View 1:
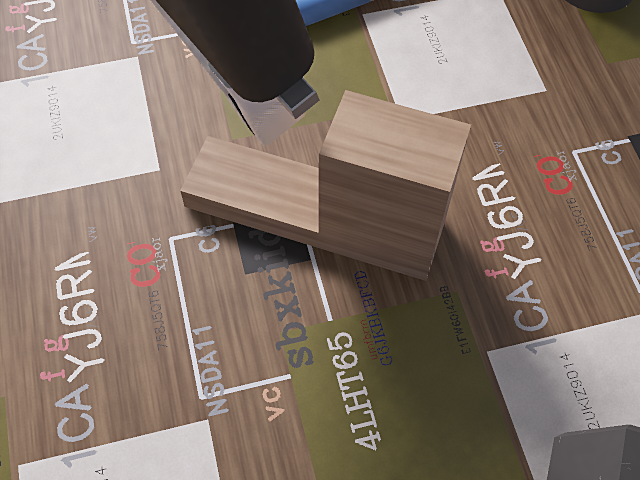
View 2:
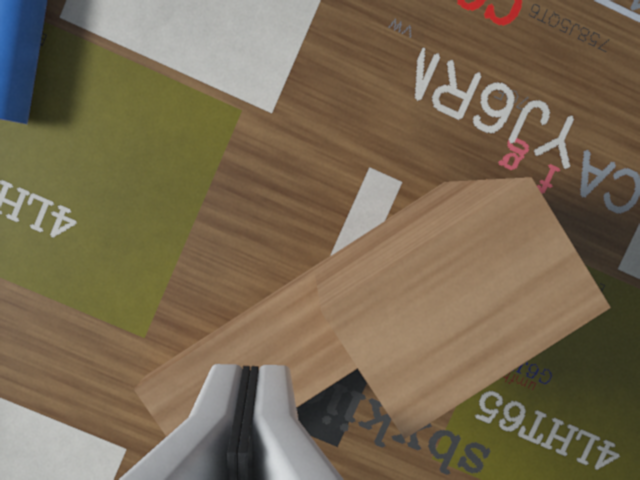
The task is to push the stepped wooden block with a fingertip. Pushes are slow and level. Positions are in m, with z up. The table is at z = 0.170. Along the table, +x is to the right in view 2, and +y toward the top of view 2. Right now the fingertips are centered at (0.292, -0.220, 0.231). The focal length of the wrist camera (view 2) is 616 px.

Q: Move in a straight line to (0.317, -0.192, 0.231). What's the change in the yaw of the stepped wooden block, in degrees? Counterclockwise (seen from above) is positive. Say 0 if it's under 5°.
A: -16

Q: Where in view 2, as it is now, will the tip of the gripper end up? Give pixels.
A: (357, 282)
